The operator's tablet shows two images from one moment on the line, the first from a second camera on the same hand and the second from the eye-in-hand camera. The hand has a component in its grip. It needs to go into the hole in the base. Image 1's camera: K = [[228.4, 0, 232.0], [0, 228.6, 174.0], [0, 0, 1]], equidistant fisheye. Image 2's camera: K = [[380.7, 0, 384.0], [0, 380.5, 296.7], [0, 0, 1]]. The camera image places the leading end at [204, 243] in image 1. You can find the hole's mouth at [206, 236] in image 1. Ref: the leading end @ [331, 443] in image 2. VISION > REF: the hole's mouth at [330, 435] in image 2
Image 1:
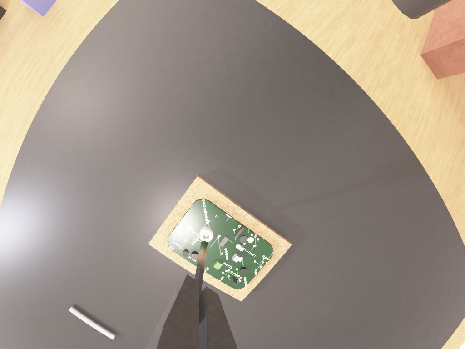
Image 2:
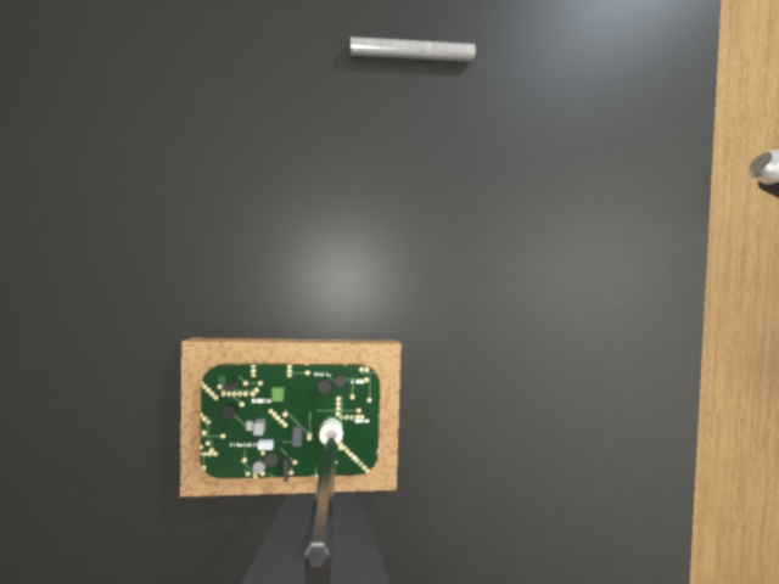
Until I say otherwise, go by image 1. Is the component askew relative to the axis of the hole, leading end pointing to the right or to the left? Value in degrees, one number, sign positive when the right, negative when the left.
3
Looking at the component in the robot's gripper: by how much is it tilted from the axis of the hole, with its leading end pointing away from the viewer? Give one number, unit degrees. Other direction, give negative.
-6
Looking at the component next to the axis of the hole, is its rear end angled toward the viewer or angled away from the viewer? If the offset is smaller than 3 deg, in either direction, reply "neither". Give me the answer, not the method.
Away
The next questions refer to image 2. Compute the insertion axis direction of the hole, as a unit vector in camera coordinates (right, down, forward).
[-0.11, -0.04, 0.99]
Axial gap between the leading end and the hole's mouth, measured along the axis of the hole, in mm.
12.5 mm
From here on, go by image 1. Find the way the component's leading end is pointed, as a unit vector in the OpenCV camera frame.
[-0.04, -0.20, 0.98]
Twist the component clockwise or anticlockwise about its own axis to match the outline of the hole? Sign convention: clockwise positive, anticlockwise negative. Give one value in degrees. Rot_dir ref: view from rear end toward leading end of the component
-2
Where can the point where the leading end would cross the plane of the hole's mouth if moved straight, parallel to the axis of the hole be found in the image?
[204, 237]
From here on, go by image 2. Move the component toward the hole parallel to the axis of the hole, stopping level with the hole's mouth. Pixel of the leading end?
[331, 432]
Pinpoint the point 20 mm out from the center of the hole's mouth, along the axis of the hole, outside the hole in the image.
[329, 454]
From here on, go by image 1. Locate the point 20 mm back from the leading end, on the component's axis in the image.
[202, 257]
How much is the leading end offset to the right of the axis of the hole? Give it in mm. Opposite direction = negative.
-1.1
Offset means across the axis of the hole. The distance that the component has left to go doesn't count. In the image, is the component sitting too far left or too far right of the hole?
Left
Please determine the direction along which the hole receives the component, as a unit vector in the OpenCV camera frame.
[-0.10, -0.10, 0.99]
